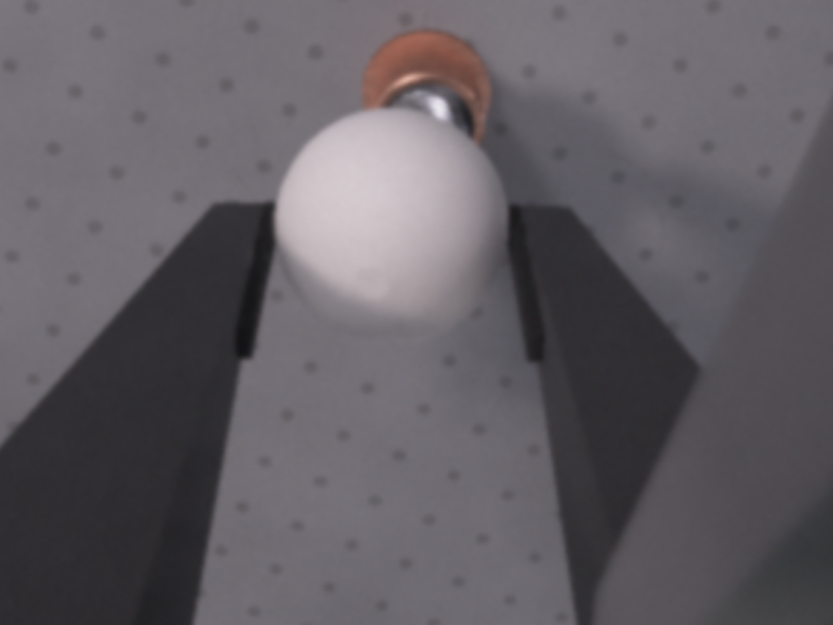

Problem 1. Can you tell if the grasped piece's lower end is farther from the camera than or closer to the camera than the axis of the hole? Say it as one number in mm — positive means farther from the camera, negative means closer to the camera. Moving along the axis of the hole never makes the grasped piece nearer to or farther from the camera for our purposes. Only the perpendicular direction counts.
-1
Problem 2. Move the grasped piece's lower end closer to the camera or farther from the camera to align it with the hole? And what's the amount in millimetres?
Farther, 1 mm
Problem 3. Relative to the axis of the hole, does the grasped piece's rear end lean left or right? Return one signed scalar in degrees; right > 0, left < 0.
-9
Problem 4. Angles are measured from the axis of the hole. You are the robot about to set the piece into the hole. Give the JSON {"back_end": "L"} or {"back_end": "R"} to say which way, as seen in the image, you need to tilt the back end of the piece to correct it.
{"back_end": "R"}
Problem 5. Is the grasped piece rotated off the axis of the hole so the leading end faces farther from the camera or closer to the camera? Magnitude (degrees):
0°
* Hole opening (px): (427, 127)
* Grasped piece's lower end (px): (425, 130)
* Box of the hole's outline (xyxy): [380, 84, 474, 170]
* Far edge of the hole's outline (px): (429, 170)
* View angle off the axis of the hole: 23°
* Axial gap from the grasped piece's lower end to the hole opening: 2 mm
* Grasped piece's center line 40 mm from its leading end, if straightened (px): (430, 254)
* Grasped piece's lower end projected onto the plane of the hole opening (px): (424, 124)
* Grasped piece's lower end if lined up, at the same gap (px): (428, 133)
